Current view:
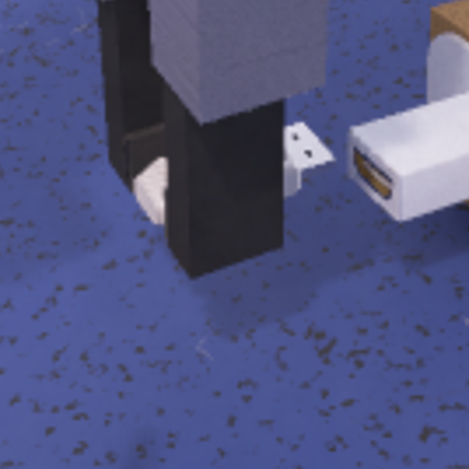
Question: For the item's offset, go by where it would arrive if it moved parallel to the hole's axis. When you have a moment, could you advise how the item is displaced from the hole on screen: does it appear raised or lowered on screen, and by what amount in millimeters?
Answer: Raised, 9 mm
